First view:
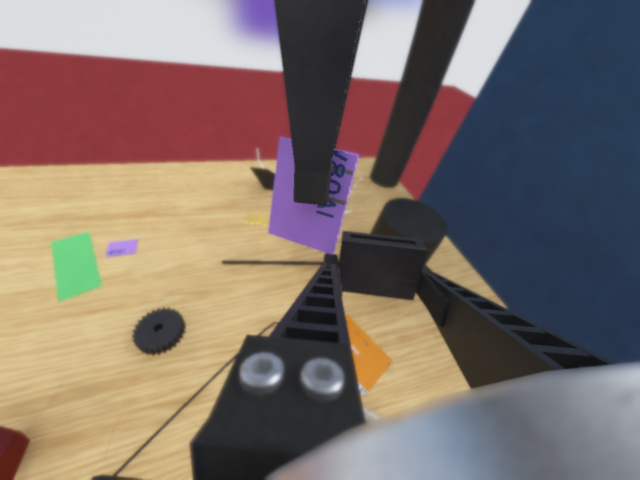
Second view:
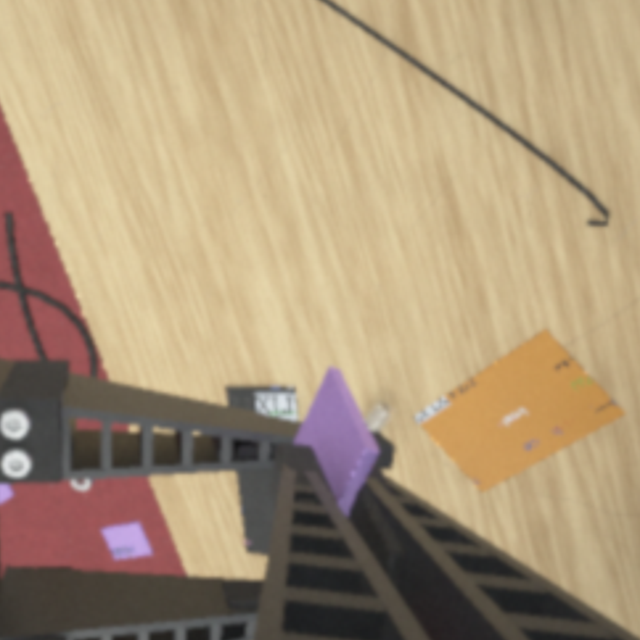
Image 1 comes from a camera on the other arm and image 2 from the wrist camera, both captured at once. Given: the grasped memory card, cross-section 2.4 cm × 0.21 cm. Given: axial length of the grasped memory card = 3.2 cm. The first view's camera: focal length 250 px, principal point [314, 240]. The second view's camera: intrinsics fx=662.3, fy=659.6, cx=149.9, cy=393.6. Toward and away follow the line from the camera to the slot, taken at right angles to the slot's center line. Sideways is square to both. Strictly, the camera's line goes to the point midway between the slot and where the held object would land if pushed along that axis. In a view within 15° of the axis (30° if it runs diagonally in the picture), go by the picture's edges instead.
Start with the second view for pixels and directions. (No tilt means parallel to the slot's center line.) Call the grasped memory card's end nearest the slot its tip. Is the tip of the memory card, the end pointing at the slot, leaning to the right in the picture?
Yes

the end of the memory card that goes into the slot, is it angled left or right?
right

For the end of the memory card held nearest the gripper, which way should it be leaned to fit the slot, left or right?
right

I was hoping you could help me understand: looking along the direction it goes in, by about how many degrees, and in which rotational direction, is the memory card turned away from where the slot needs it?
12° clockwise

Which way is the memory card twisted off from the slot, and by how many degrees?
Clockwise, 12°

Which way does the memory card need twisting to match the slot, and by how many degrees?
Counterclockwise, 12°

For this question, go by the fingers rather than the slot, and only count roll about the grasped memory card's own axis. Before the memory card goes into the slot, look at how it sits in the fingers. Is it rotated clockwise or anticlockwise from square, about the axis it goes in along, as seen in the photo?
It's rotated clockwise from square.

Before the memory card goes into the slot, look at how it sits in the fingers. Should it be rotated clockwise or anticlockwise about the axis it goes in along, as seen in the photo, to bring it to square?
It should be rotated anticlockwise.

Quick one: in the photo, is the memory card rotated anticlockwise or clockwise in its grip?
It's rotated clockwise in its grip.

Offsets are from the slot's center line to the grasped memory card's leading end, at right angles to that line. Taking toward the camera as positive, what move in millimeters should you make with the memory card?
-33.7 mm

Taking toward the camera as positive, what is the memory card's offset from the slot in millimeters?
33.7 mm

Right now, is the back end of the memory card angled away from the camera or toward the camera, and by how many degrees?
Away from the camera, 6 degrees

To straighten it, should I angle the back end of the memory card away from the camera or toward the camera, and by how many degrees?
Toward the camera, 6 degrees

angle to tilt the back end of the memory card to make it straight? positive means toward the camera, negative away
+6°
